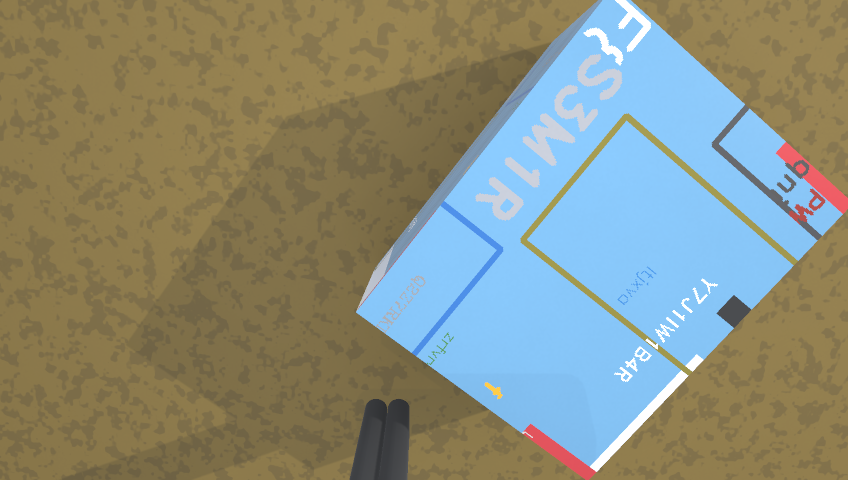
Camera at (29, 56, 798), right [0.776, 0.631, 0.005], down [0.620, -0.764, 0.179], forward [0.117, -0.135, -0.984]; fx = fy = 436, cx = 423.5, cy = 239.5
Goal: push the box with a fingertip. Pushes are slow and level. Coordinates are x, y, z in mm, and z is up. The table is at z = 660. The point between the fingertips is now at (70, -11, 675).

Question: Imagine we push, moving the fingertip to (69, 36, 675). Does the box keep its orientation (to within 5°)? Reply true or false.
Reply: true
